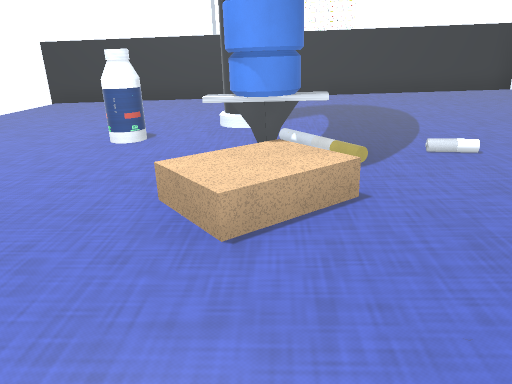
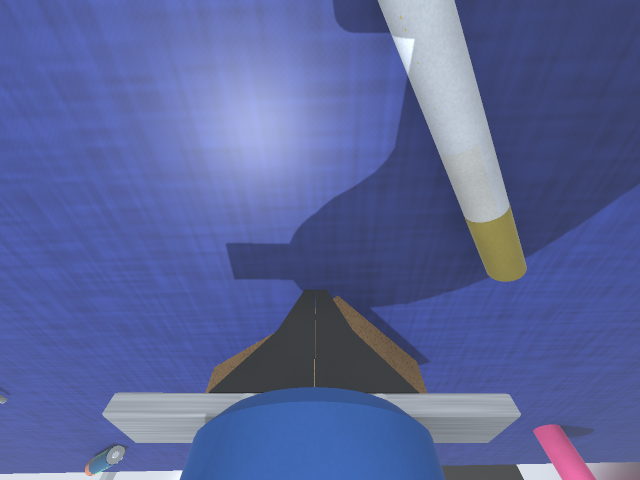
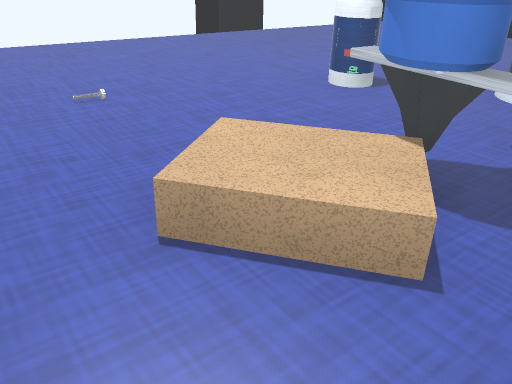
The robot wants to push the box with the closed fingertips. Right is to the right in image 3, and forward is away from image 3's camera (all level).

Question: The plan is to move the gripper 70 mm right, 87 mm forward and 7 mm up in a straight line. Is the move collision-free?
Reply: Yes
